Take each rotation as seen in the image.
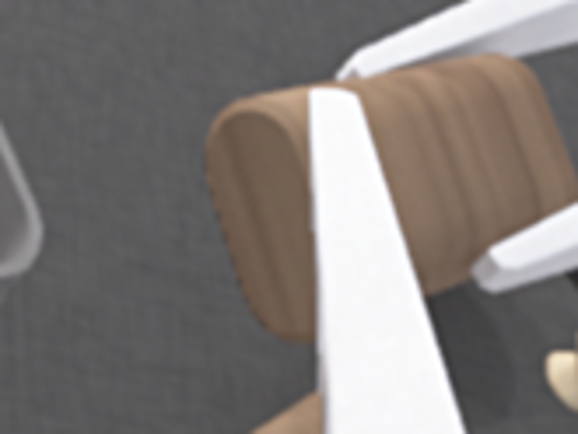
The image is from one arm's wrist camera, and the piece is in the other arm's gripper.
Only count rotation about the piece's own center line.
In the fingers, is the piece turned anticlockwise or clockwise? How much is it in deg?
Clockwise, 19 degrees

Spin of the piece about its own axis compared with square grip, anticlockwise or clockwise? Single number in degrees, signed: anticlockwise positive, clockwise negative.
-19
